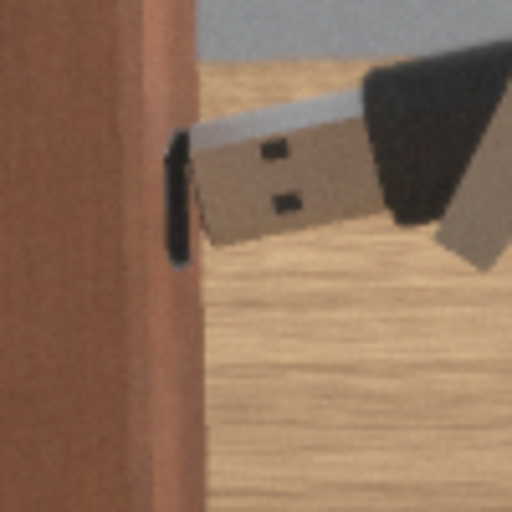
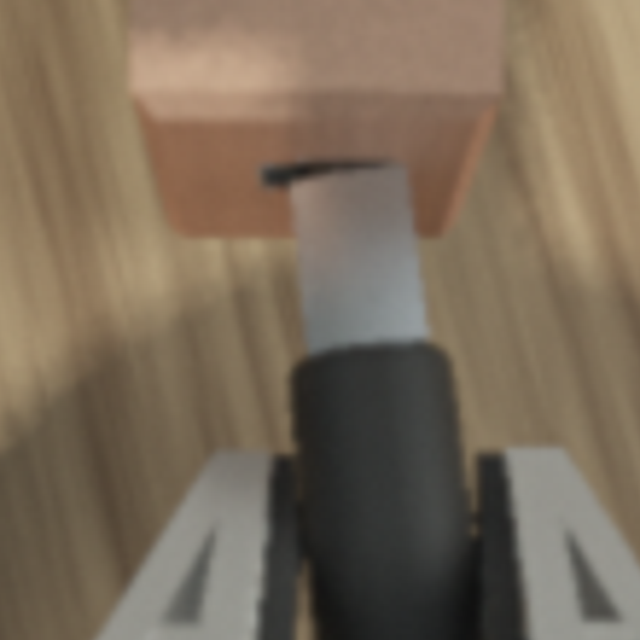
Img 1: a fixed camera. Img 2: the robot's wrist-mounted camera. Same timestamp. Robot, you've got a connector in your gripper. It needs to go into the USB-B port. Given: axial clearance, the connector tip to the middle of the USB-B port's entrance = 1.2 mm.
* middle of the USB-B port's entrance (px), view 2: (324, 176)
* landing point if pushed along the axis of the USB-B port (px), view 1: (180, 188)

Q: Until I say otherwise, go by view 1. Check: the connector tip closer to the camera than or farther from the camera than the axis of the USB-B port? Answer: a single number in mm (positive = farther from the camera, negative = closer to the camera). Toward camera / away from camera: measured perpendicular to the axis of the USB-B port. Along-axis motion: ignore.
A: 1.5

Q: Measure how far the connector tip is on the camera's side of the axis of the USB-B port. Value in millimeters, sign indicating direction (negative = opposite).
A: -1.5
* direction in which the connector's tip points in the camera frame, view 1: [-0.96, 0.22, 0.19]

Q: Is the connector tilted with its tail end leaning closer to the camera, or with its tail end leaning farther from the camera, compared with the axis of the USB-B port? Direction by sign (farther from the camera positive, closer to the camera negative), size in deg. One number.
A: 5

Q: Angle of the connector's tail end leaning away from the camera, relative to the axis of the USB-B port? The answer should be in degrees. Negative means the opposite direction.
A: 5

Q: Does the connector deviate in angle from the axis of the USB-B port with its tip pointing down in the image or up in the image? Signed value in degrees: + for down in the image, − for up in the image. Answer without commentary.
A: 12

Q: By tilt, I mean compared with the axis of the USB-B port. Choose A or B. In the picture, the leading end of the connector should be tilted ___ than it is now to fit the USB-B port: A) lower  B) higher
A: B
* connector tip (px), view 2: (349, 193)
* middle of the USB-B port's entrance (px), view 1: (176, 201)
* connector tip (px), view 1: (199, 188)

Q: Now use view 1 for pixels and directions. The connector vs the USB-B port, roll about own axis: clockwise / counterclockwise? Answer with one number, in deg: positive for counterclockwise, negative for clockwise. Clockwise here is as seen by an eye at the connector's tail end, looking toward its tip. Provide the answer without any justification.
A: 3
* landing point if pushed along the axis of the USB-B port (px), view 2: (349, 174)
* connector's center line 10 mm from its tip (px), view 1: (348, 156)
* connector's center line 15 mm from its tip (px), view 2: (374, 415)
